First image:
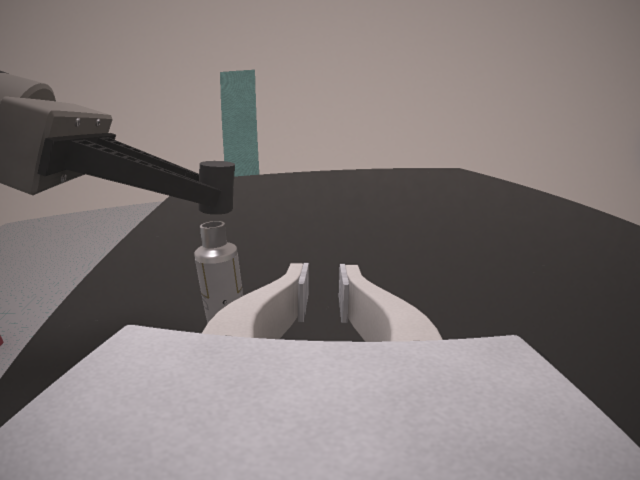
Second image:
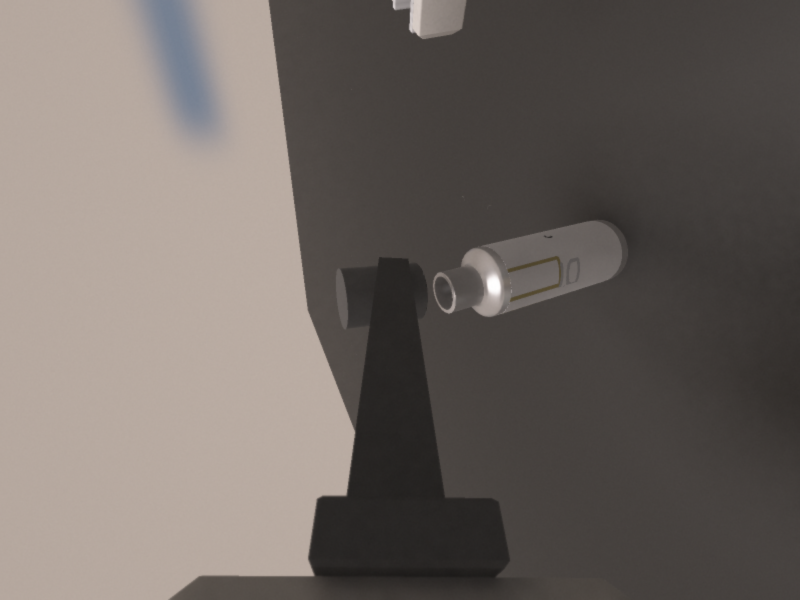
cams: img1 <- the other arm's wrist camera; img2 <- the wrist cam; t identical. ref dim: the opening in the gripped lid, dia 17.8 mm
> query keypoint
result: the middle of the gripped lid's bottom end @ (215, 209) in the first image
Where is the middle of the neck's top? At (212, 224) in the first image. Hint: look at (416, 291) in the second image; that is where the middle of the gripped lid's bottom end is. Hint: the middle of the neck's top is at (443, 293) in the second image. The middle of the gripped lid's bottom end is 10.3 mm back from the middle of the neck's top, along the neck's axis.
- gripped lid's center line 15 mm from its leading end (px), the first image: (216, 186)
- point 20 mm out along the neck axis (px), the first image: (208, 194)
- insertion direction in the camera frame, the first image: [0.02, 0.94, 0.34]
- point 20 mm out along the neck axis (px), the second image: (397, 305)
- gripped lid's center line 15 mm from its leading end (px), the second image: (379, 294)
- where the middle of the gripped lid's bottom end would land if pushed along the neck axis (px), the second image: (439, 285)
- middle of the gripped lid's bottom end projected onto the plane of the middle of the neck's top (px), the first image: (217, 224)

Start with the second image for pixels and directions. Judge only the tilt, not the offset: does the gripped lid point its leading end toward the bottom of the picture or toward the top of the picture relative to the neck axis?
down

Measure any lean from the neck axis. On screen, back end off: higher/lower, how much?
Higher, 8.3°

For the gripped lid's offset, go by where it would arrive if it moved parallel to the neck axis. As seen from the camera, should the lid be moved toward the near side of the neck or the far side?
near

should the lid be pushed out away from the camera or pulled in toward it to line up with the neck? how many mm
pulled in toward the camera, 1 mm

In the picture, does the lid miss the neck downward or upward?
It misses upward in the picture.

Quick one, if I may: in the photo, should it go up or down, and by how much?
Down, 4 mm
